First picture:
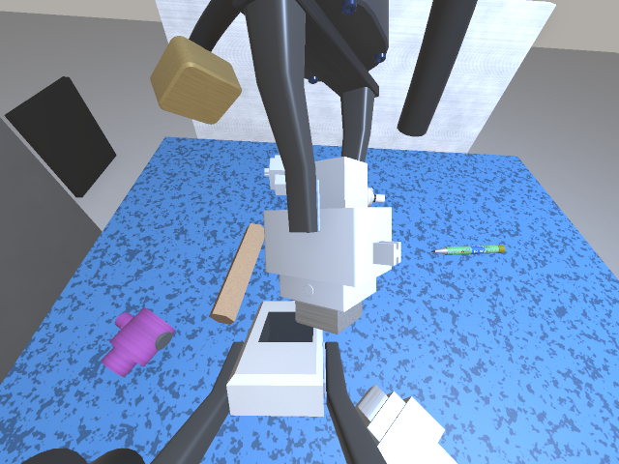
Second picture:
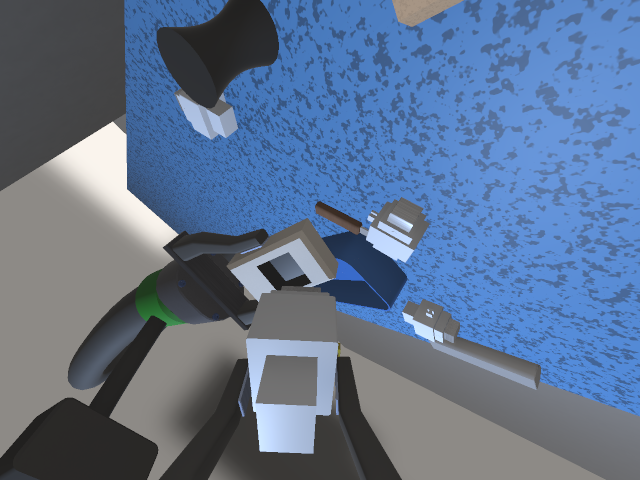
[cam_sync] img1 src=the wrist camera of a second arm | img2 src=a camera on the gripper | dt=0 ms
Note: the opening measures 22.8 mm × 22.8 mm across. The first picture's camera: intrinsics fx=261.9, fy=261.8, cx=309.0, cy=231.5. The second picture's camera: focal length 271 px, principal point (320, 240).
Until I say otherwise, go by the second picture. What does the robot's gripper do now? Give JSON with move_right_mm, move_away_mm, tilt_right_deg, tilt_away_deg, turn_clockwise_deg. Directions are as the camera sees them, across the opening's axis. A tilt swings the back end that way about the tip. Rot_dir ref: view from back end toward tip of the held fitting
{"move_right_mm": -14.4, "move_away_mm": -11.9, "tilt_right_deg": -7, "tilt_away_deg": 8, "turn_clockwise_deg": -34}

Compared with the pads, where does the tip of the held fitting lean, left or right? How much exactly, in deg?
0°

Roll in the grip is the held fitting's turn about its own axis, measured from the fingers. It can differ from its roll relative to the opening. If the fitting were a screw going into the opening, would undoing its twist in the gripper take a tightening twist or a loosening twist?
It would take a loosening twist of 6 degrees.

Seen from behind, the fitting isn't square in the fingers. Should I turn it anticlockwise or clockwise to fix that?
anticlockwise
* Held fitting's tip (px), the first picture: (329, 319)
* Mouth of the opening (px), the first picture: (288, 325)
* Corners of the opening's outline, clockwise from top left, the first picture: (268, 311), (314, 311), (312, 342), (258, 342)
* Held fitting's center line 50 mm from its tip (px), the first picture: (327, 208)
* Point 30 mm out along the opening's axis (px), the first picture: (284, 264)
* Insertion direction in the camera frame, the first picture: [0.03, 0.96, 0.26]
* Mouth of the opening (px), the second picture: (284, 274)
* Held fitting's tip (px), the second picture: (301, 301)
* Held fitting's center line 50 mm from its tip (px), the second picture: (292, 381)
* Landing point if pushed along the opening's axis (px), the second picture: (302, 297)
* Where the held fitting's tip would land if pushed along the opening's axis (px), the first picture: (329, 325)

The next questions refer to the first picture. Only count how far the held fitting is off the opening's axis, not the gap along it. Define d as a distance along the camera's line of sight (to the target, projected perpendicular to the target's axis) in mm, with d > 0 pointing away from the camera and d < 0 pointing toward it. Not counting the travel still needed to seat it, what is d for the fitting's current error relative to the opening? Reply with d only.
-1.2

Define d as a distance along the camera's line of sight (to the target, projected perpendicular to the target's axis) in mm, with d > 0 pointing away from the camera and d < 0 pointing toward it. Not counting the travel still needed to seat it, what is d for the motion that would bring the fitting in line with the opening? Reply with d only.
1.2
